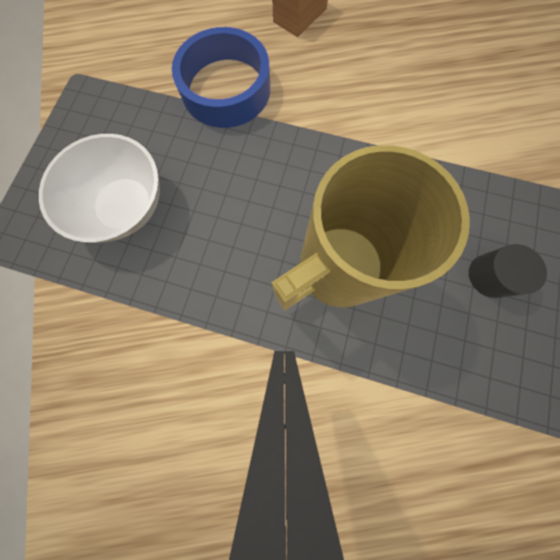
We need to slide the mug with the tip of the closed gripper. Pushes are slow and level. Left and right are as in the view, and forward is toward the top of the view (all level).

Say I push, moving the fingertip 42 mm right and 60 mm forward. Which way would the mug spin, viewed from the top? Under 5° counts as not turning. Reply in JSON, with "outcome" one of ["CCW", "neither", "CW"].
{"outcome": "neither"}
